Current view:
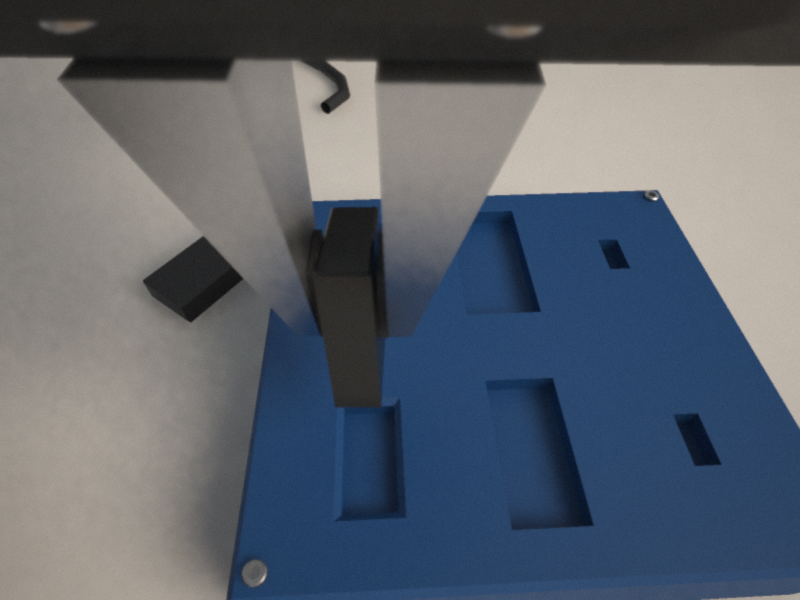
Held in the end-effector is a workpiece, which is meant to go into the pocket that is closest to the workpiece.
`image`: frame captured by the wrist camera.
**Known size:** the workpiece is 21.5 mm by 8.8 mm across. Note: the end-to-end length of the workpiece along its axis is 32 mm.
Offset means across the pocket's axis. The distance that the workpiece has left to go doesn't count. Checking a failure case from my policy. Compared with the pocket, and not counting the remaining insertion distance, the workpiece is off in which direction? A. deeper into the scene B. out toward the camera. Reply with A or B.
A

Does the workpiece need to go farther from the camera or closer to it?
Closer to the camera, by 10.7 mm.

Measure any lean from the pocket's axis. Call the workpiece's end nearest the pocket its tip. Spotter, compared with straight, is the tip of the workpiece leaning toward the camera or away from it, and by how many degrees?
Toward the camera, 13°

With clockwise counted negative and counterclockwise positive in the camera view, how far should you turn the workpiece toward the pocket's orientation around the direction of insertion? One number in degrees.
+4°
